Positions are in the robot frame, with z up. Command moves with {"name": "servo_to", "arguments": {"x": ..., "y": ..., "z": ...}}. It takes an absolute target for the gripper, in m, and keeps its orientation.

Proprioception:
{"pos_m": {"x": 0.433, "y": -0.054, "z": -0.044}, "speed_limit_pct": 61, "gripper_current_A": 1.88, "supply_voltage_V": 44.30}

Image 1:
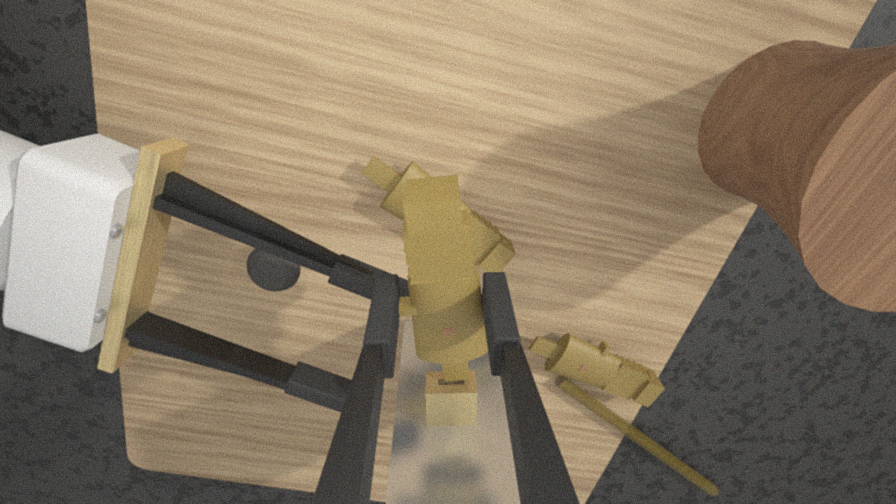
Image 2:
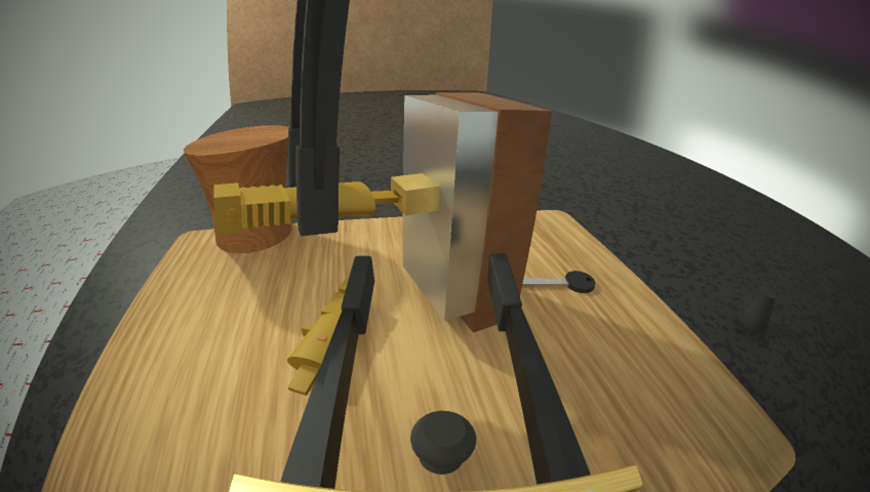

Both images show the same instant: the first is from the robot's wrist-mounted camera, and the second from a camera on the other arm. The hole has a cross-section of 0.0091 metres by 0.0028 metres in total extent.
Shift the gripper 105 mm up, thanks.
{"name": "servo_to", "arguments": {"x": 0.433, "y": -0.054, "z": 0.061}}
